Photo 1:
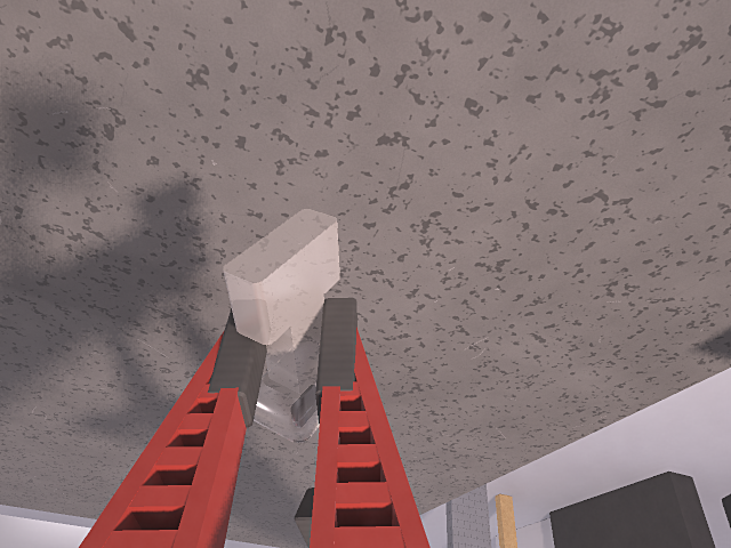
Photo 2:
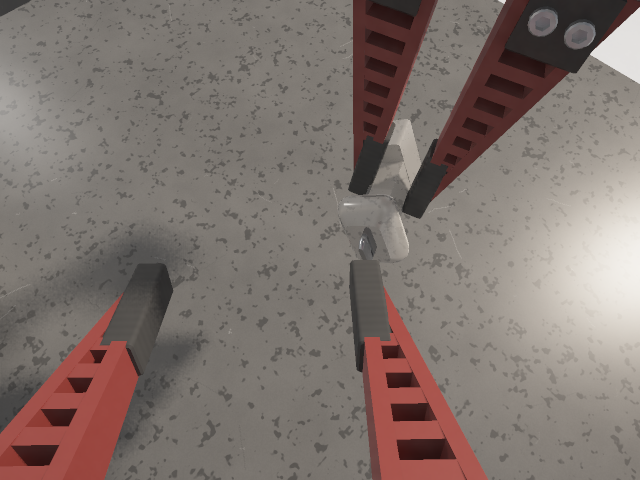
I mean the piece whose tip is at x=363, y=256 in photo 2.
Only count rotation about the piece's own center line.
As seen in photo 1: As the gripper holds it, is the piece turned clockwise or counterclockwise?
Clockwise
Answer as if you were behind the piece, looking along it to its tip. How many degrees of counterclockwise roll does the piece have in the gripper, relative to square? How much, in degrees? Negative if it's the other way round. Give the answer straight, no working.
-31.8
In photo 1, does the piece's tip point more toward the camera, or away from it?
Away
